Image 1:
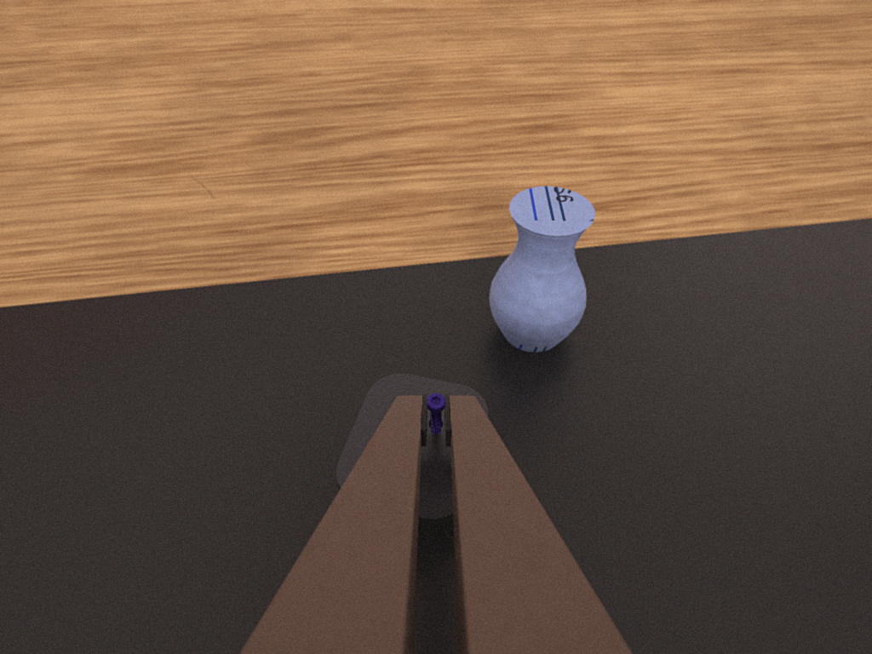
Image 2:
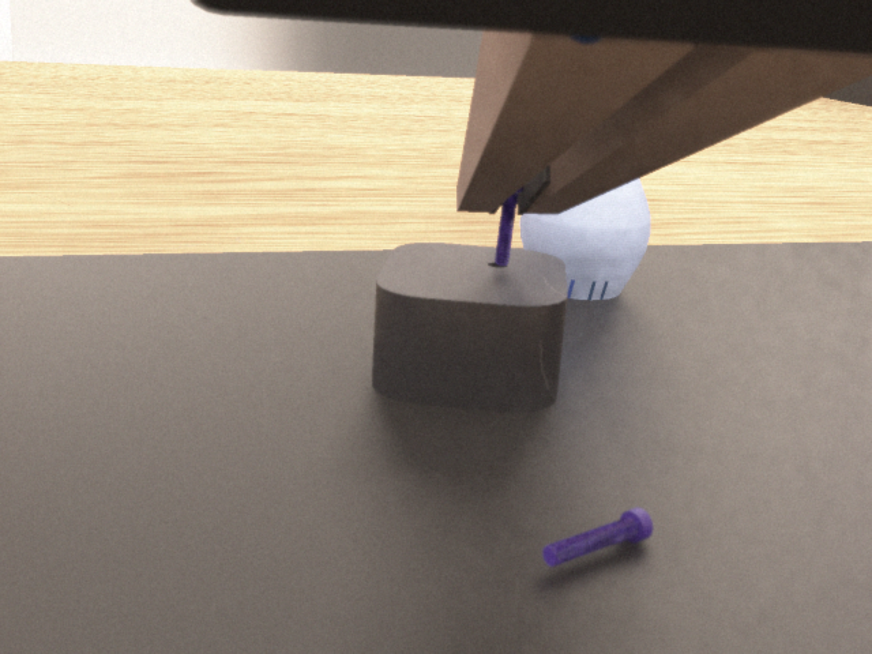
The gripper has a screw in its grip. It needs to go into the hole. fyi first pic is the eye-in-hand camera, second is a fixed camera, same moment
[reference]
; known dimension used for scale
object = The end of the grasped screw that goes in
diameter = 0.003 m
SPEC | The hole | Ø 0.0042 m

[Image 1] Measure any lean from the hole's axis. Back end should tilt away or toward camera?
away
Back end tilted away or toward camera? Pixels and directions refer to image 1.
toward
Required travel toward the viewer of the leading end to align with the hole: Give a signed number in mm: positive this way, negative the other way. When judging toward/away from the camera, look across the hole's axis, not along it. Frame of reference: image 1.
-3
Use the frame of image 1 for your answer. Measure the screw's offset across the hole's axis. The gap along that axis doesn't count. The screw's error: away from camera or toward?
Toward the camera.
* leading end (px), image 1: [436, 429]
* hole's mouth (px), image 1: [435, 423]
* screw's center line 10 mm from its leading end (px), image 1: [436, 414]
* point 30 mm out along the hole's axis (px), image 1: [435, 353]
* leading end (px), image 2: [501, 262]
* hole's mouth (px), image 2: [497, 265]
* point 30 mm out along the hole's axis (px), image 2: [509, 116]
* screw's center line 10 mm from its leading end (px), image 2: [507, 216]
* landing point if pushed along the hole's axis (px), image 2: [500, 268]
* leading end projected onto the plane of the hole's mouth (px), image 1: [436, 432]
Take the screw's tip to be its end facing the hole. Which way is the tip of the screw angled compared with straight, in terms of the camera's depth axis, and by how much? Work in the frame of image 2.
Away from the camera, 11°
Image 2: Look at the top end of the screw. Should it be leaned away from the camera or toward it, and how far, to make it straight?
Away from the camera, 11 degrees
